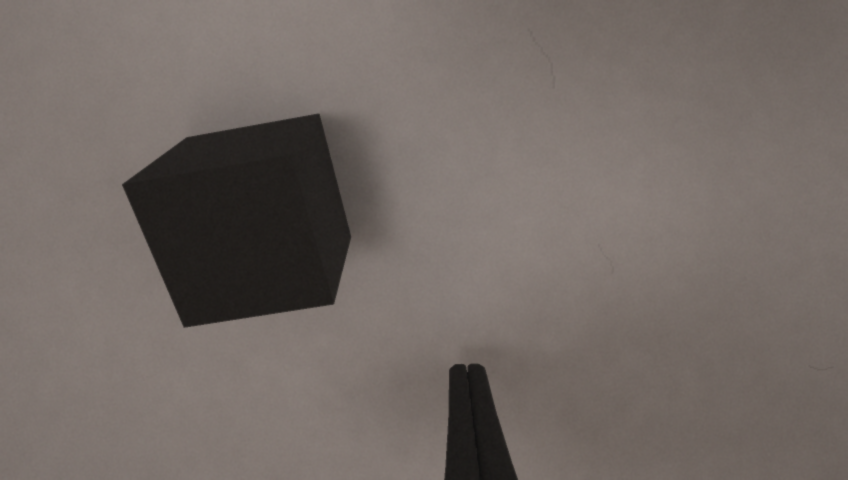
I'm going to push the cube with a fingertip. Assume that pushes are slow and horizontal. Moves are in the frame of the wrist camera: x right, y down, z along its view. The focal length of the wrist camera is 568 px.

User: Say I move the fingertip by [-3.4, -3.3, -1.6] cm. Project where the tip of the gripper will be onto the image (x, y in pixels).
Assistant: [293, 214]

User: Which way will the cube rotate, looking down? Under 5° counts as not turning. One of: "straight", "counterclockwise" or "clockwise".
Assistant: counterclockwise

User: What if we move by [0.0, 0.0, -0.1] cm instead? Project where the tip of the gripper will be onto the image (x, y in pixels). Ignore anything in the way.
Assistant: [467, 372]
